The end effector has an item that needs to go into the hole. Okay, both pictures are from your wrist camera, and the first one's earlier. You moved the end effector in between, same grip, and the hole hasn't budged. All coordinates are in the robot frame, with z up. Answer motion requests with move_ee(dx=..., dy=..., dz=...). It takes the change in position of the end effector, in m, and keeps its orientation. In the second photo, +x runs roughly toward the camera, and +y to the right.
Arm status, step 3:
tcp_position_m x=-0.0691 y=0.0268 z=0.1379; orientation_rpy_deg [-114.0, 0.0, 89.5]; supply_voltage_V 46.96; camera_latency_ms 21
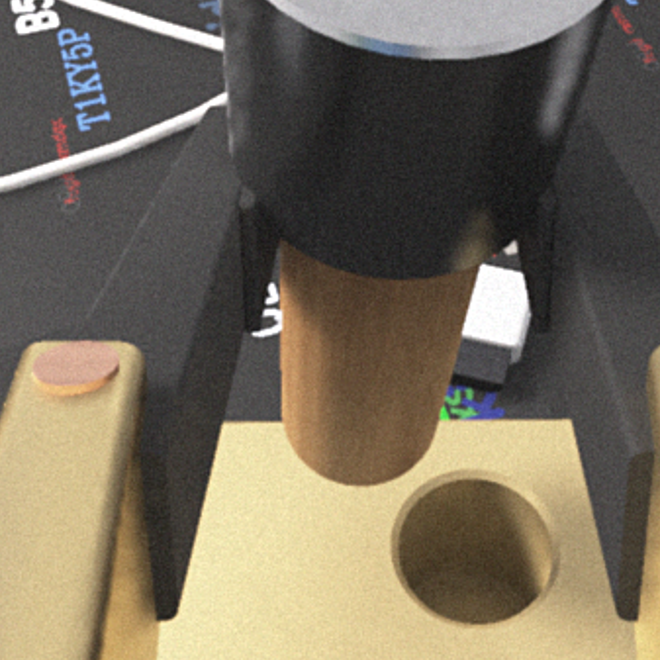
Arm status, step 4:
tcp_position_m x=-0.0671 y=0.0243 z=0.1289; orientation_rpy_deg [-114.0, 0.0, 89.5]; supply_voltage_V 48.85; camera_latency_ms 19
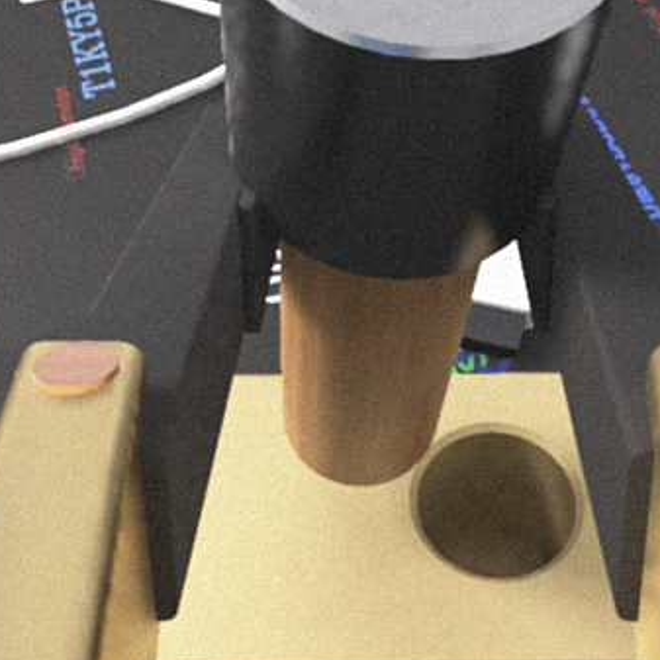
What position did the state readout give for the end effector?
x=-0.0671 y=0.0243 z=0.1289
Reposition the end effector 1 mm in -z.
move_ee(dx=0.0000, dy=0.0000, dz=-0.0010)
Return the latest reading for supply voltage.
48.85 V
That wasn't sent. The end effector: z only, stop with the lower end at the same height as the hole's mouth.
move_ee(dx=0.0000, dy=0.0000, dz=-0.0136)
